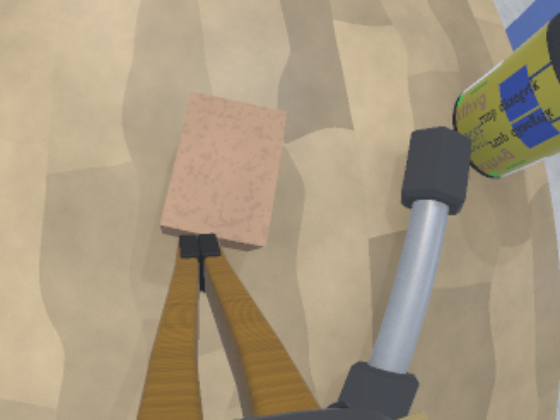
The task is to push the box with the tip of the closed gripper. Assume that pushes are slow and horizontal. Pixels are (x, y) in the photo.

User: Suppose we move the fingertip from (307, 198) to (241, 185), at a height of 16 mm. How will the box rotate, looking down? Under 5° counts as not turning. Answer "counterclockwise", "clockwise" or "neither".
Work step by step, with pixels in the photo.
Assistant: In the photo, it goes mostly left.
The center of mass is at (221, 177).
The push's line passes through the center of mass.
Pushing left, through the center of mass, slides it with almost no turn.
Answer: neither
